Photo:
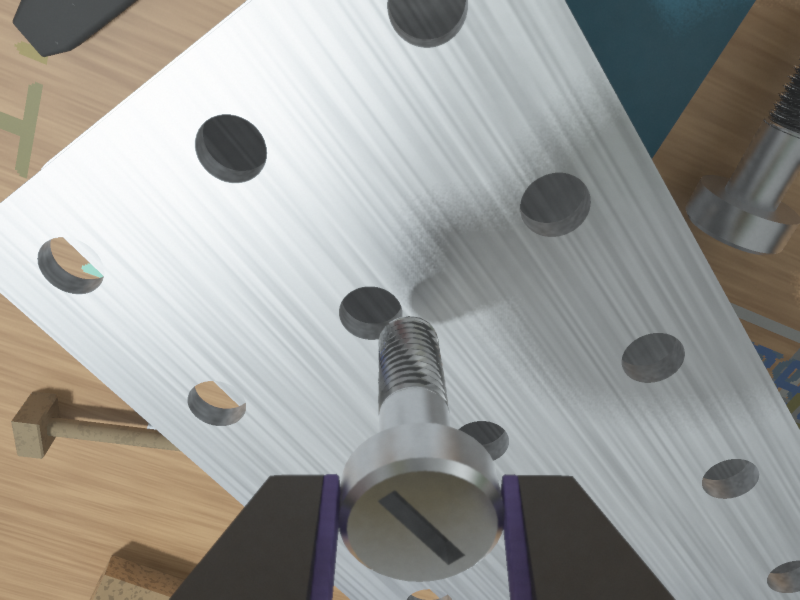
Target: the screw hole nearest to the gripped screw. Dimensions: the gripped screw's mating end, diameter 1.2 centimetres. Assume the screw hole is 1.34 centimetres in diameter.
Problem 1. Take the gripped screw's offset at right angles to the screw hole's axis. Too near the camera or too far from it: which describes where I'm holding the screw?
Too near the camera.
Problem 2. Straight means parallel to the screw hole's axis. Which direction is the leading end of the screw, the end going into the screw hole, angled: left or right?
left
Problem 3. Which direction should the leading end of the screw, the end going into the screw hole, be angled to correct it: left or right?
right
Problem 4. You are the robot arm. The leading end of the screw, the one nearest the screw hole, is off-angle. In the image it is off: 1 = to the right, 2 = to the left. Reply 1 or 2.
2
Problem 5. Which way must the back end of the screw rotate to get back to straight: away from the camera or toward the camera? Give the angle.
Away from the camera, 4°
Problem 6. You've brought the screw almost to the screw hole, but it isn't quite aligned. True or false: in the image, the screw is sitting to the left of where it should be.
False
